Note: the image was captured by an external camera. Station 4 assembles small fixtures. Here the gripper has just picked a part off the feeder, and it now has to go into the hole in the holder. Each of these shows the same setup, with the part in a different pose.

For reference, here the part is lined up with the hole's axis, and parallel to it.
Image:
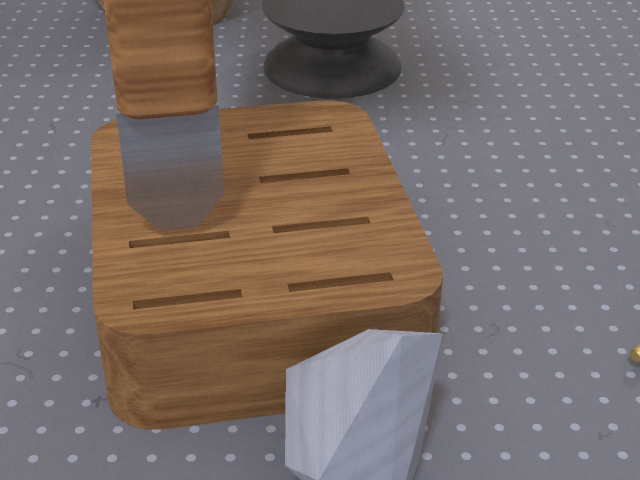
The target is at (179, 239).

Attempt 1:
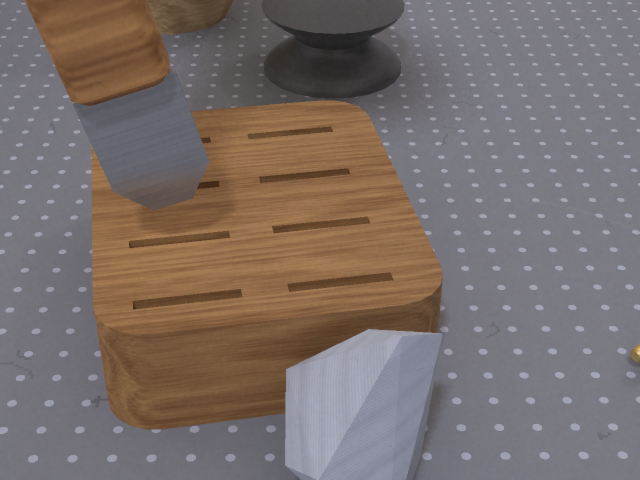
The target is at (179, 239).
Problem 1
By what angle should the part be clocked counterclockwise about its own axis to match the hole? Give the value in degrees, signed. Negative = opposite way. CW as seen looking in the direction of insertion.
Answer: 0.2
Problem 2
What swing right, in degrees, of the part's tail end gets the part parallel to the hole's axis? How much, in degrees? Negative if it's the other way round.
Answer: 14.4
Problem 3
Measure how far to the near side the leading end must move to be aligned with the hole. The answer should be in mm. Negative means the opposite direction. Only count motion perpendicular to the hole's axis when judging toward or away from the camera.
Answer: -4.9
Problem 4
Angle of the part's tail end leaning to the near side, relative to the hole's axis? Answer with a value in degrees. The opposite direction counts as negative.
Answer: 1.9
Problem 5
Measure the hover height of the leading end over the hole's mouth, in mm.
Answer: 13.1

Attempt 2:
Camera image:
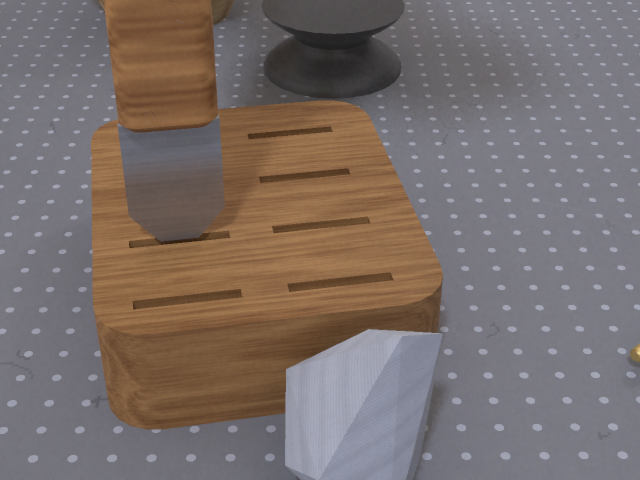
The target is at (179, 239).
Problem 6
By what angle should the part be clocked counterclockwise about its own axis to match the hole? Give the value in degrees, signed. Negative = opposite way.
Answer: 0.0
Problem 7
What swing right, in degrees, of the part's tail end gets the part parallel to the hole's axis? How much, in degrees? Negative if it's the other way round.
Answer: 0.0
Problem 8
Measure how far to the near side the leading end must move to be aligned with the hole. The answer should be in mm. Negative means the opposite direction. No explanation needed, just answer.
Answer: 0.0
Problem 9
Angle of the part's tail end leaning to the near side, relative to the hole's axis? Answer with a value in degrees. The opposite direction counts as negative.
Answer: -0.2
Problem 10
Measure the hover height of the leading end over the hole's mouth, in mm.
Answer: 0.2

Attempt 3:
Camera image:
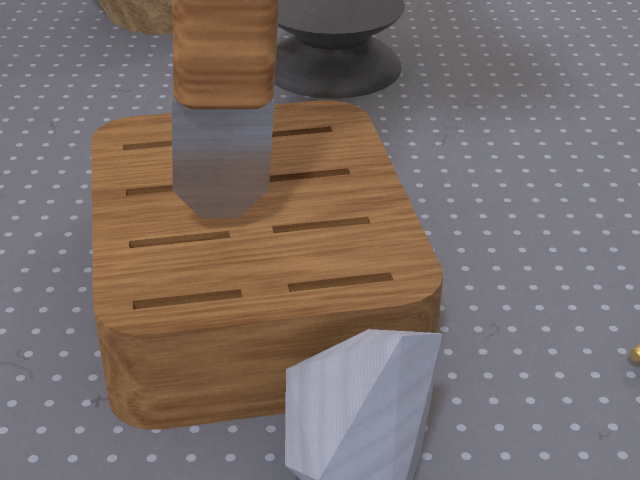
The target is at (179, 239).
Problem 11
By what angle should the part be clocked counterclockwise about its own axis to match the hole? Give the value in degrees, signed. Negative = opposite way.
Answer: 2.1
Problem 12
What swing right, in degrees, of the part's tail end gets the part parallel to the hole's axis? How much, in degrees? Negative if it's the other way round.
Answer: -4.0
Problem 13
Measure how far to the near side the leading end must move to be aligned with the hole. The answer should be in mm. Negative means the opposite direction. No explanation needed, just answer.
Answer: 0.6
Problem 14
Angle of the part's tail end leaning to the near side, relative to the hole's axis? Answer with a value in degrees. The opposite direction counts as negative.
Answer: 2.2
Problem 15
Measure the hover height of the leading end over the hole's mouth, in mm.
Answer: 4.9

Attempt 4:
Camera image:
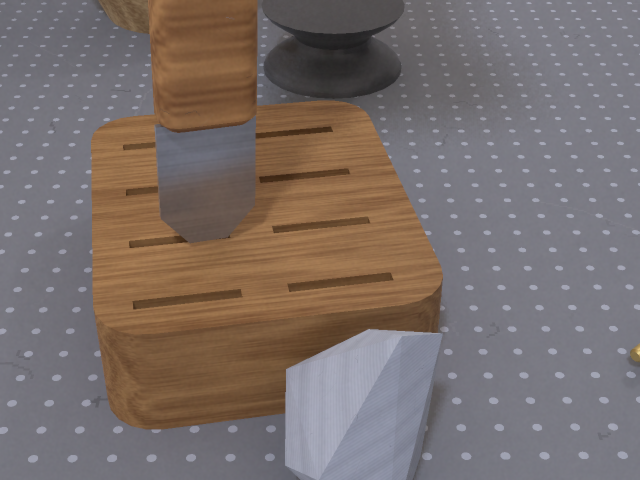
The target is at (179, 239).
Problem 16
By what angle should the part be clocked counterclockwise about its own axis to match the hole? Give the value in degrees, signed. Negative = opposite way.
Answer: -8.7
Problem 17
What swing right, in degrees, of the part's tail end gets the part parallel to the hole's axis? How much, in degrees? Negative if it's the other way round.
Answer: -2.3
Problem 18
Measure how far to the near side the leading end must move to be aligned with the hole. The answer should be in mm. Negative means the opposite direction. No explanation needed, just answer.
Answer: -3.4
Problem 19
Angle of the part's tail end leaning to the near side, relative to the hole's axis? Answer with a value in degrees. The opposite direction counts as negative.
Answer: -0.2
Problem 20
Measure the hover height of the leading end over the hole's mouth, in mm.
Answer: 1.7

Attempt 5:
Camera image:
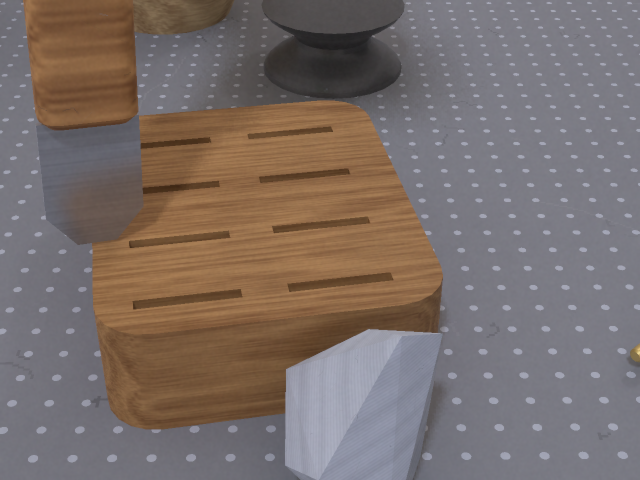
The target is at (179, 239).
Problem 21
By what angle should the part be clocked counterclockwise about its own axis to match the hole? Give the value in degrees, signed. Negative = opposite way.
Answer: -9.4
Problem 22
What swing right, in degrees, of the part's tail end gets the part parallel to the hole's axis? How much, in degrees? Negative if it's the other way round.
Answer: -3.2
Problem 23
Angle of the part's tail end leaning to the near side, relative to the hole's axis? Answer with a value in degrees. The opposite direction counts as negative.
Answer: -2.5
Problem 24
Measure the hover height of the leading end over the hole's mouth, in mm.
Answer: 1.3

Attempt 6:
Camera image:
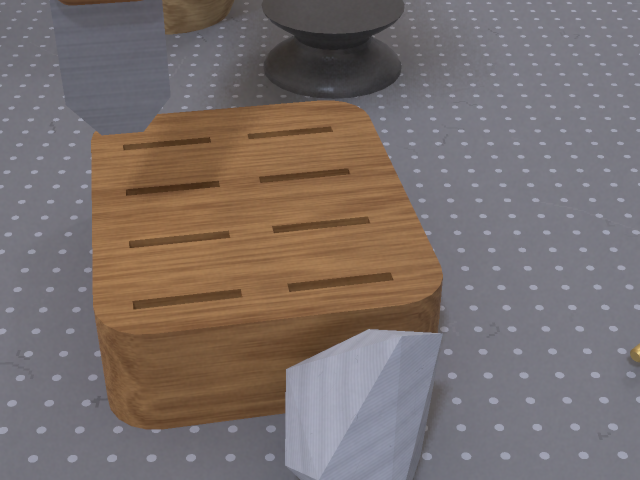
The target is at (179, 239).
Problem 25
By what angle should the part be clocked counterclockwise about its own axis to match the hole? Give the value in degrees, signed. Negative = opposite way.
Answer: 0.0
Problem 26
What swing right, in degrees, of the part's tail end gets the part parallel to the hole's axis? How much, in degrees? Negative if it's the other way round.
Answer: 0.0
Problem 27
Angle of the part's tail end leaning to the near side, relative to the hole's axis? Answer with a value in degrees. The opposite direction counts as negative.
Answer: 0.0
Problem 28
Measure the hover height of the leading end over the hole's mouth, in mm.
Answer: 29.1

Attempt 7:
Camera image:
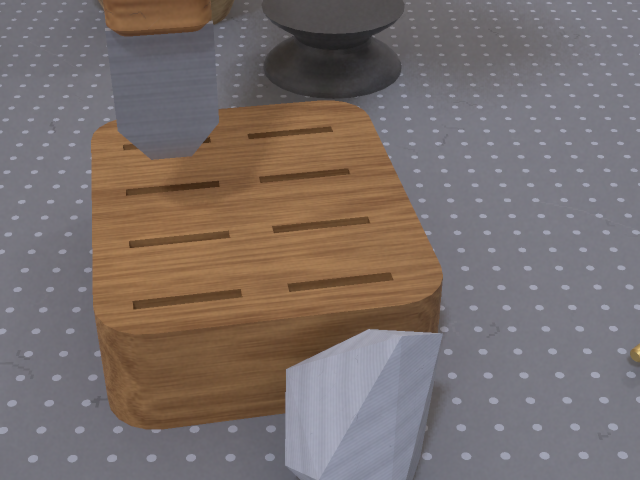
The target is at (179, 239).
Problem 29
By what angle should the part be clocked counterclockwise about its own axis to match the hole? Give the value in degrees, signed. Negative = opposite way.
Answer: 0.0
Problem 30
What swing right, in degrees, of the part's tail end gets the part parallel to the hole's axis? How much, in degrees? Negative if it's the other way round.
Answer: 0.0
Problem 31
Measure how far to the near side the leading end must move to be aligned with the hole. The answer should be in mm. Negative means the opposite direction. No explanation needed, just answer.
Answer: 0.5
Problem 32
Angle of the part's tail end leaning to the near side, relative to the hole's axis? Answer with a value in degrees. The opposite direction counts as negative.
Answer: 0.0
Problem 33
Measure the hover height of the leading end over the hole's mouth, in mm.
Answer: 21.7
